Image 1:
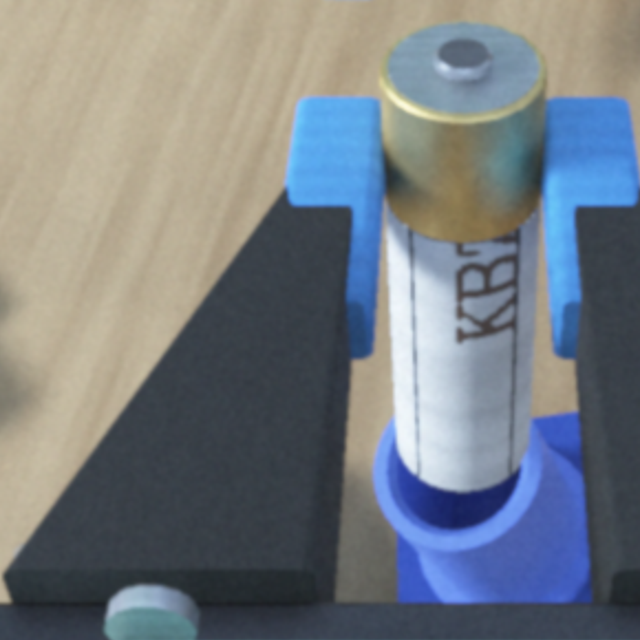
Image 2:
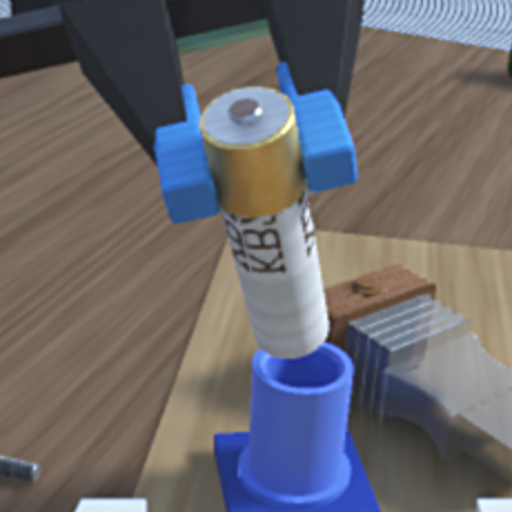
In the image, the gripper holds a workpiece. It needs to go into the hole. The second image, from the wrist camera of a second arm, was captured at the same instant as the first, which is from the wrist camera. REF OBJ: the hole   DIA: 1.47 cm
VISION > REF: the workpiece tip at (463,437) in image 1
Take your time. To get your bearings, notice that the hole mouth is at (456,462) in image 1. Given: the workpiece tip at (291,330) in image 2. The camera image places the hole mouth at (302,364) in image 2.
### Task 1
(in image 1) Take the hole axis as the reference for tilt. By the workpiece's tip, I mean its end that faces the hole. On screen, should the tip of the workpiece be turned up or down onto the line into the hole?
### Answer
up

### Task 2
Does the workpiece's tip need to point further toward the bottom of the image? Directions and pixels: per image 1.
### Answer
No

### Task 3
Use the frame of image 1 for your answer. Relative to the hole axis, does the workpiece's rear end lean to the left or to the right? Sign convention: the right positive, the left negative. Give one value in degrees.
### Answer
+14

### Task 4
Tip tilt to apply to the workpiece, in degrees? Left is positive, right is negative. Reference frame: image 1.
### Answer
-14°
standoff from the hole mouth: 7.8 mm
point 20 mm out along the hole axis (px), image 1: (407,395)
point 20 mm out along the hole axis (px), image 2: (310,273)
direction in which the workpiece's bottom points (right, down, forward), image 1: [0.00, 0.78, 0.62]
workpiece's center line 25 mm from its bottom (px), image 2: (271,236)
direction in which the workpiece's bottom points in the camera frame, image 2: [0.12, 0.58, 0.81]
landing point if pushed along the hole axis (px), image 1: (480,461)
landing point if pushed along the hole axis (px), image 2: (288,364)
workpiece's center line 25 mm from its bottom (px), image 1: (463,273)

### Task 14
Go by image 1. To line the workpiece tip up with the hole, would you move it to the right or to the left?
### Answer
left

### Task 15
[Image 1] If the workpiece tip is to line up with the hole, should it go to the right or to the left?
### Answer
left

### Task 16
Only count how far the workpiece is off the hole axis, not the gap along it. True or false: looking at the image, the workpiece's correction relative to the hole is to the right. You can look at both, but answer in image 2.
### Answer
True
